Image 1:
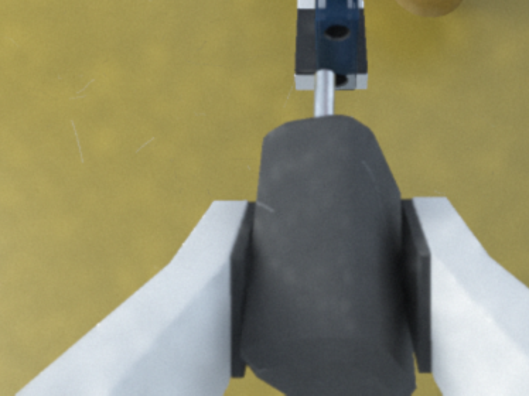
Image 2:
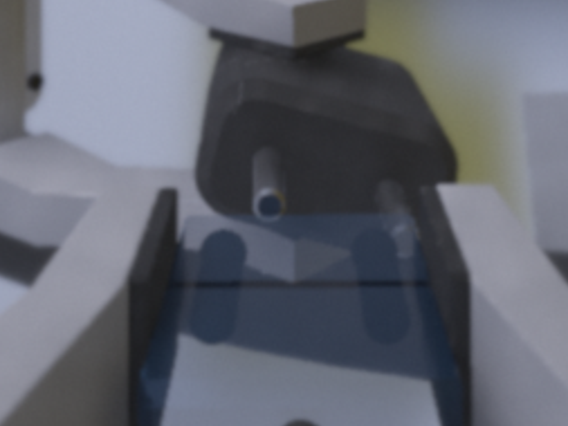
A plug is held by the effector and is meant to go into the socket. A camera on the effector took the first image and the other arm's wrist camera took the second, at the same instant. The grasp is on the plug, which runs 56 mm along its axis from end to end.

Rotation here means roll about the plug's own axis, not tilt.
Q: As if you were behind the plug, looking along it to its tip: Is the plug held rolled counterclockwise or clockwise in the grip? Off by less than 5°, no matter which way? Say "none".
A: counterclockwise
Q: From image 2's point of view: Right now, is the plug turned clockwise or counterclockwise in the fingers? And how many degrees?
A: clockwise, 16°
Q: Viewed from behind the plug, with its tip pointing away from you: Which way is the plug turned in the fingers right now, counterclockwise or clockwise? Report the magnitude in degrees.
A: counterclockwise, 16°
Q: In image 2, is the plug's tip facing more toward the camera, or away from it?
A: toward
